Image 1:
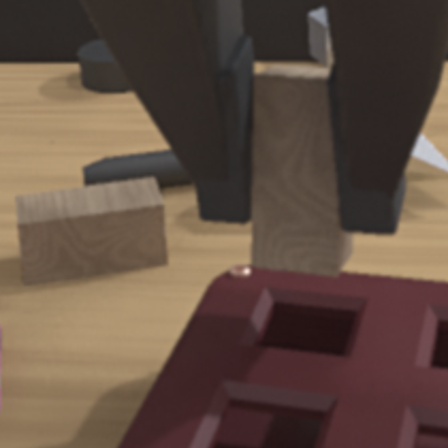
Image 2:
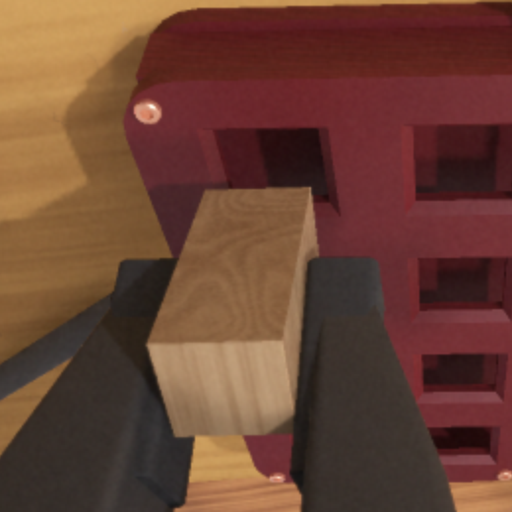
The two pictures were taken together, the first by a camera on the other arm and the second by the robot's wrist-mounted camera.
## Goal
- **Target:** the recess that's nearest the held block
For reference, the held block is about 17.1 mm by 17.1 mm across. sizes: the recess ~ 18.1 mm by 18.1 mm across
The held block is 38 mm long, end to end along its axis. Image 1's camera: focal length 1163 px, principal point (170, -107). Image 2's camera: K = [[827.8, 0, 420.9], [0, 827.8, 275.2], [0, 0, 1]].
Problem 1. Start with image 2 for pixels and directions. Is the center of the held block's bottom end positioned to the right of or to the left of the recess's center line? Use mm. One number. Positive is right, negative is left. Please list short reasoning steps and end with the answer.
Tip at (265, 231), recess at (272, 175)
Gap along the axis ≈ 13.2 mm
Pushed straight in, it lands at (273, 177)
Its miss has a component of 1.5 px right
Scale that way ≈ 5.72 px/mm
Offset = 1.5 / 5.72 = 0.3 mm
So: 0.3
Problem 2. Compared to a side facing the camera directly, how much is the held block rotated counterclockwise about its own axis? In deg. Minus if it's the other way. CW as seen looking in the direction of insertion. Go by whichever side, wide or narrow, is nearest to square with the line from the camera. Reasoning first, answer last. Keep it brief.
Across its tip, its midline runs from (214, 233) to (316, 230)
Square to the camera, that would run from (214, 219) to (314, 244)
So it's rolled about 19° counterclockwise
So: 19
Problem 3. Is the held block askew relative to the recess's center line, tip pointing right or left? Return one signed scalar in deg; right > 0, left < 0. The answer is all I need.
3
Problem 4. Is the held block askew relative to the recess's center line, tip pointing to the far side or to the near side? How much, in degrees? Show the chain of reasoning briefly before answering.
Tip at (265, 231)
30 mm back along its center line: (235, 352)
If it were straight, that would be at (241, 384)
The difference has a component of 26.5 px to the near side
At about 3.77 px/mm, that's 26.5 / 3.77 = 7.0 mm
Its back end leans asin(7.0 / 30) = 13° that way, so its tip points to the far side
So: 13° to the far side
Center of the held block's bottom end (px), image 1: (302, 260)
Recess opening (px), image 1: (305, 320)
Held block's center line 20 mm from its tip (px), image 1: (304, 160)
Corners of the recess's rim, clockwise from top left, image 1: (272, 292), (357, 301), (342, 350), (251, 339)
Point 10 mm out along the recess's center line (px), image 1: (303, 274)
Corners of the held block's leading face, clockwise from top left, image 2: (205, 189), (310, 186), (320, 271), (223, 273)
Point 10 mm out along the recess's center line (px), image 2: (266, 216)
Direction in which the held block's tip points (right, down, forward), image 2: [-0.01, -0.60, 0.80]
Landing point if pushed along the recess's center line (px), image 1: (306, 321)
